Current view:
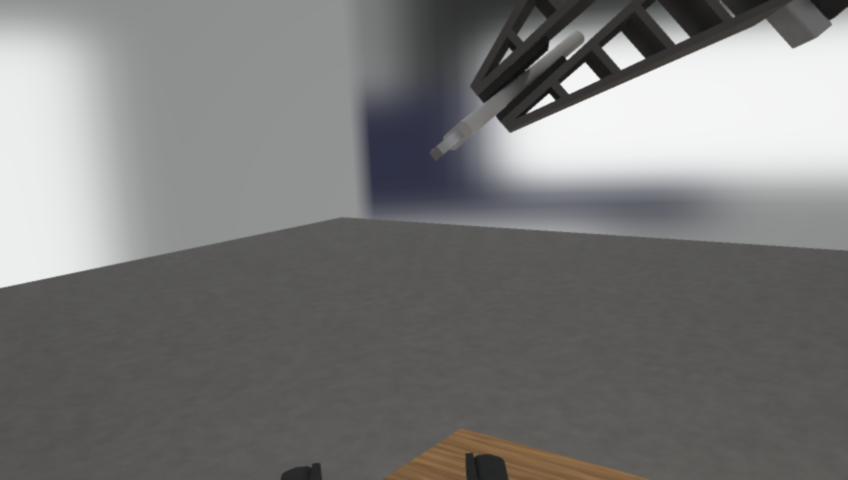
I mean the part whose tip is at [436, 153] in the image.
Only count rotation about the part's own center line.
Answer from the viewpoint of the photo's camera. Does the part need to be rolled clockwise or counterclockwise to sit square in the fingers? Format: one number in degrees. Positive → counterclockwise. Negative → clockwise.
4
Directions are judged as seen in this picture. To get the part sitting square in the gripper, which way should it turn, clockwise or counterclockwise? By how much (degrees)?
counterclockwise, 4°
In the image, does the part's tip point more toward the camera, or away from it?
toward
